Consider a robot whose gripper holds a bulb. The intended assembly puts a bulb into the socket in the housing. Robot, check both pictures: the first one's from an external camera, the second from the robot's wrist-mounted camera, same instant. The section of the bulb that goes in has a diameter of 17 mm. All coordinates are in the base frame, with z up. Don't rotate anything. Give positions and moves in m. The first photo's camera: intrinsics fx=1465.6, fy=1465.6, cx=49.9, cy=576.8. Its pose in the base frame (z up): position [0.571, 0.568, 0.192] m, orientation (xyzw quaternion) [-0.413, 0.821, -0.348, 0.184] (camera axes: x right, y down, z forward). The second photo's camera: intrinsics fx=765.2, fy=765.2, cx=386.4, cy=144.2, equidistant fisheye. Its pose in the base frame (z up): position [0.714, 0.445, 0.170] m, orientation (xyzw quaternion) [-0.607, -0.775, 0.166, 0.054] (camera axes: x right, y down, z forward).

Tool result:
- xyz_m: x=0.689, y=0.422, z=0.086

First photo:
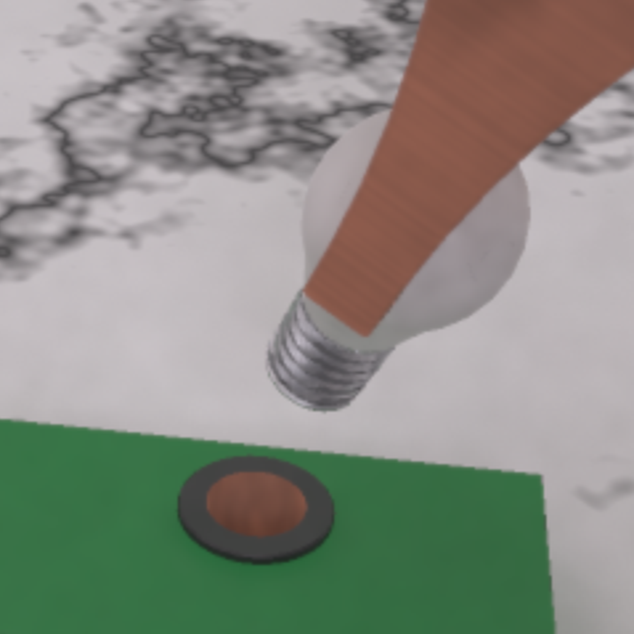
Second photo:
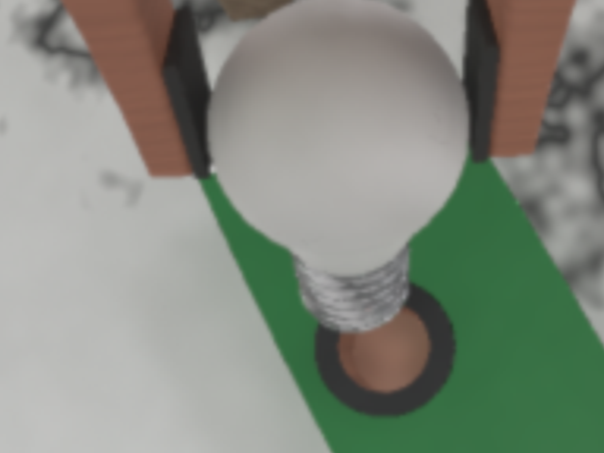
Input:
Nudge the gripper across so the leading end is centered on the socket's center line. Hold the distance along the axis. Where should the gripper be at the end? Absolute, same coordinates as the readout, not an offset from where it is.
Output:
x=0.696, y=0.424, z=0.086
